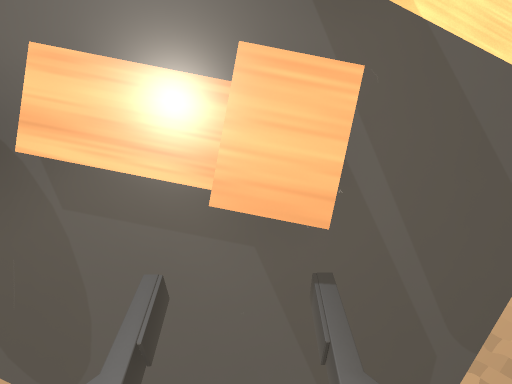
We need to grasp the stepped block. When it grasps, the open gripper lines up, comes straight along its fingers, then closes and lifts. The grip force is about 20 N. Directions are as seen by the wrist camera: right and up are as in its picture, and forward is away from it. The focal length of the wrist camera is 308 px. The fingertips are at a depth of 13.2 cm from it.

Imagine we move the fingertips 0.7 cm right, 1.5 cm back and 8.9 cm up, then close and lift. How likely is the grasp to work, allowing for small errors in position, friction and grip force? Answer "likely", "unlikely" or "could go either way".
unlikely
